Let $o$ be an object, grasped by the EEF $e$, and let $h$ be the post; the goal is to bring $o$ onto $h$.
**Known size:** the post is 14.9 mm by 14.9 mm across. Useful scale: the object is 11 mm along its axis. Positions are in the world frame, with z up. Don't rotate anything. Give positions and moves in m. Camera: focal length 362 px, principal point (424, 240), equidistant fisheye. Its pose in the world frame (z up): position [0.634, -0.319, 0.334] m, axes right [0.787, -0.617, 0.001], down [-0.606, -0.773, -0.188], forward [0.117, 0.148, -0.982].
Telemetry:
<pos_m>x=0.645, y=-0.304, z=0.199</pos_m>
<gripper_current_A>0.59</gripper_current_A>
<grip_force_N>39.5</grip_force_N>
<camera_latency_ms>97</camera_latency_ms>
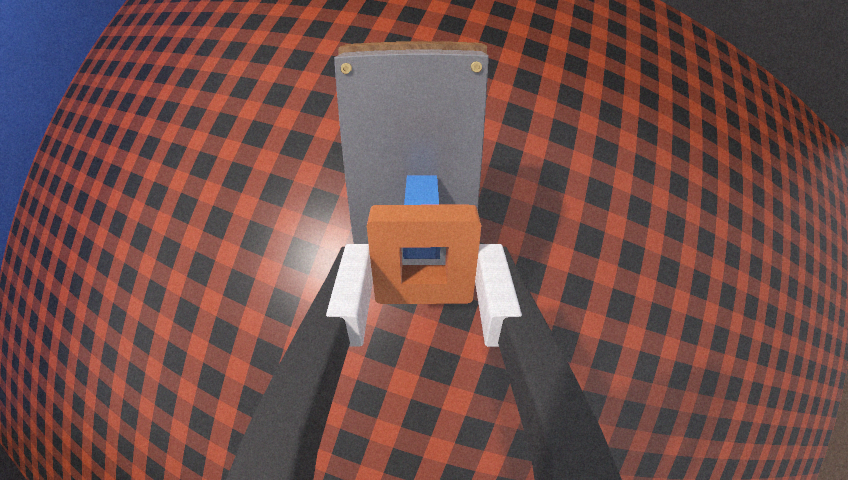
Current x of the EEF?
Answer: 0.645

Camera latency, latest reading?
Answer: 97 ms

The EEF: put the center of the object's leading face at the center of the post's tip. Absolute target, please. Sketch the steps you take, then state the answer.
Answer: Now at x=0.645, y=-0.304, z=0.199
Move by x=-0.001, y=0.001, z=0.000
x: 0.645 - 0.001 = 0.644
y: -0.304 + 0.001 = -0.303
z: 0.199 + 0.000 = 0.199
Final answer: x=0.644, y=-0.303, z=0.199
